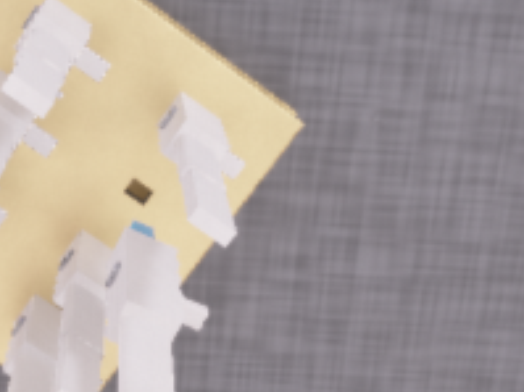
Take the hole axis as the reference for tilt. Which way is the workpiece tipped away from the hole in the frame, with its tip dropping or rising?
rising

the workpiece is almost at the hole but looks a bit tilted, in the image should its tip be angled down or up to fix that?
its tip should be angled down.
